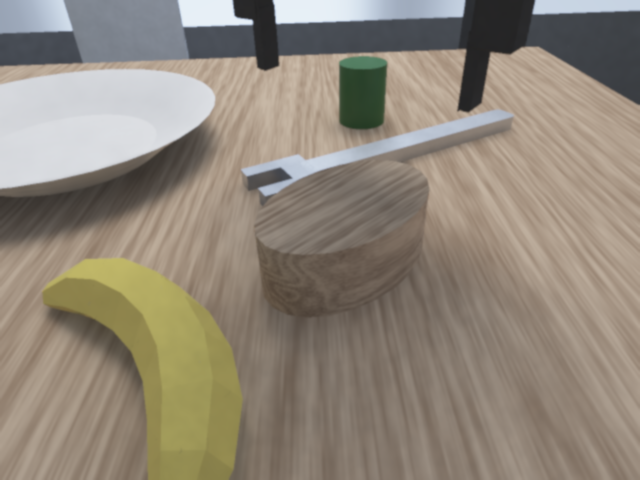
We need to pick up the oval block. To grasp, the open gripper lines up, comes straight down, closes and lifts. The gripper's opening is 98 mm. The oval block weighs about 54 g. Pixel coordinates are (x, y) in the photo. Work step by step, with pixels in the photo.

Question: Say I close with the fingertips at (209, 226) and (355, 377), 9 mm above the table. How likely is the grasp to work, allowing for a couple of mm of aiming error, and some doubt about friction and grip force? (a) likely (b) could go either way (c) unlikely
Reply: Way in: clear.
The fingers overlap it by 19 mm from their tips.
They meet a corner or a slope.
That's too steep for friction to hold.
Answer: c
